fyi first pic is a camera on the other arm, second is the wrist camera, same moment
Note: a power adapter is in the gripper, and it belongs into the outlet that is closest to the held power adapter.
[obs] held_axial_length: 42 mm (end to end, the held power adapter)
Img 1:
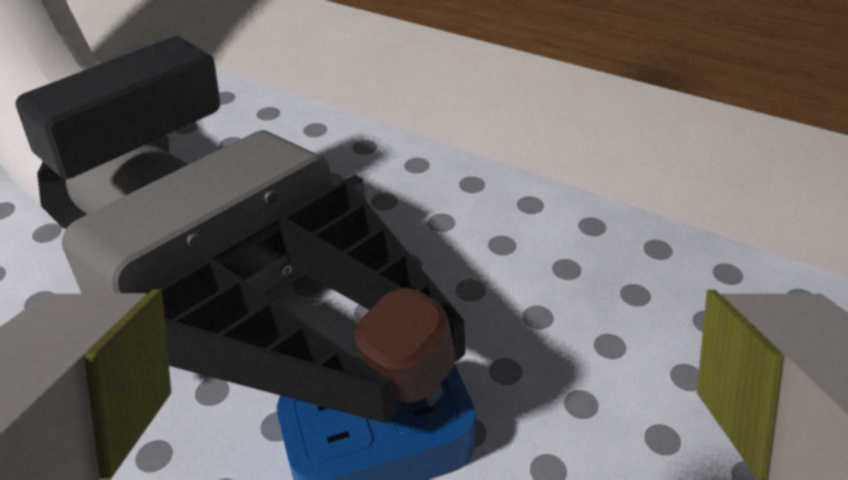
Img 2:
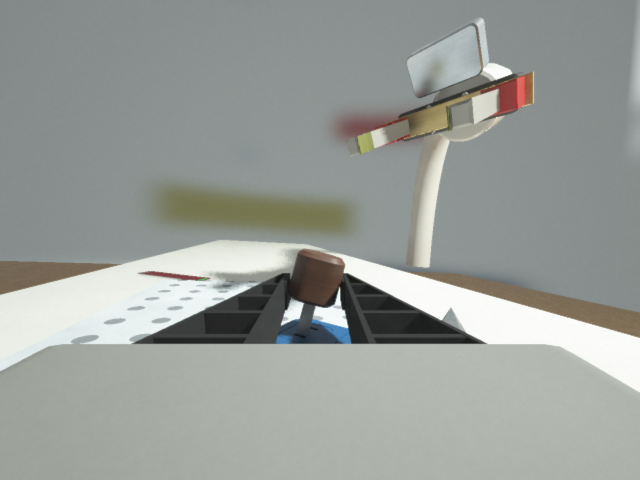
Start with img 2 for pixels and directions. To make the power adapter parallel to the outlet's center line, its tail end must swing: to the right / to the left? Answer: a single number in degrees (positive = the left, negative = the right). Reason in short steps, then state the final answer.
Lower end at [302, 328]
30 mm back along its center line: [317, 275]
If it were straight, that would be at [306, 273]
The difference has a component of 10.7 px to the right
At about 1.86 px/mm, that's 10.7 / 1.86 = 5.8 mm
Its tail end leans asin(5.8 / 30) = 11° that way, so its lower end points to the left
=> +11
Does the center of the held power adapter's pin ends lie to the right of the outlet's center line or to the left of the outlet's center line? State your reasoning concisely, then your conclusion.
Lower end at [302, 328], outlet at [306, 331]
Gap along the axis ≈ 1.6 mm
Pushed straight in, it lands at [302, 331]
Its miss has a component of 3.6 px to the left
Scale that way ≈ 1.85 px/mm
Offset = 3.6 / 1.85 = 1.9 mm
=> Left
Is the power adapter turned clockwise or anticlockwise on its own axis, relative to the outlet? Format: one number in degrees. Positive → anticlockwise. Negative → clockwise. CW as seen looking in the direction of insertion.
+29
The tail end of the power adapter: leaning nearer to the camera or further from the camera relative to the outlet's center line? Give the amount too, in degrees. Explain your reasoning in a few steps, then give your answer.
If it were straight, the power adapter would be seen about 68° from end-on
It's seen about 68° from end-on
Its tail end leans 68 - 68 = 0°
=> 0°
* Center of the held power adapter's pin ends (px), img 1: [421, 389]
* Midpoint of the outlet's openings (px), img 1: [417, 396]
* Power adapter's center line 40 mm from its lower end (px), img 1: [400, 326]
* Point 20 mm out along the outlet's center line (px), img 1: [416, 359]
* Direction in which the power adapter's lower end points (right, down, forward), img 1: [0.14, 0.61, 0.78]
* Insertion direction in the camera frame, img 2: [-0.06, 1.00, 0.02]
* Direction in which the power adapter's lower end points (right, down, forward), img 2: [-0.25, 0.97, 0.03]
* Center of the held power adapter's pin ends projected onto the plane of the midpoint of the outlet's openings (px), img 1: [421, 392]
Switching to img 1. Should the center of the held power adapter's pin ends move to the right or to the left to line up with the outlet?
Left
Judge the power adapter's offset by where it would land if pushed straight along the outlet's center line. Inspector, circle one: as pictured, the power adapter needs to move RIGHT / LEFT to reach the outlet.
Left
